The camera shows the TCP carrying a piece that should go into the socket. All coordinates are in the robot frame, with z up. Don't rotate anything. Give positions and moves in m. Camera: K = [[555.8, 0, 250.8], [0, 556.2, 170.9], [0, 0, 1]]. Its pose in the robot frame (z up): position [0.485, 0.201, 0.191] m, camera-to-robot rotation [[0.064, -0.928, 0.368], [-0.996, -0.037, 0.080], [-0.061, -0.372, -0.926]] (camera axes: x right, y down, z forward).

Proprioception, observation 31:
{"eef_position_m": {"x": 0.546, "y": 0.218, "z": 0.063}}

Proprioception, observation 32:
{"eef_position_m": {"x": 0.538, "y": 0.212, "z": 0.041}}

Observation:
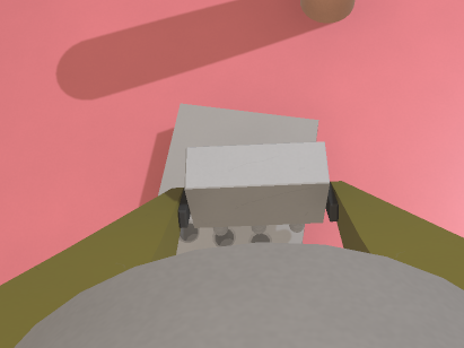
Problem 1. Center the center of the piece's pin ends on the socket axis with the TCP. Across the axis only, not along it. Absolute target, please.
{"x": 0.536, "y": 0.224, "z": 0.041}

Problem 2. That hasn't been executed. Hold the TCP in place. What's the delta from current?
{"x": 0.000, "y": 0.000, "z": 0.000}

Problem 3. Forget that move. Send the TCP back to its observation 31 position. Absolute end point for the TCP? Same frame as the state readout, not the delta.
{"x": 0.546, "y": 0.218, "z": 0.063}
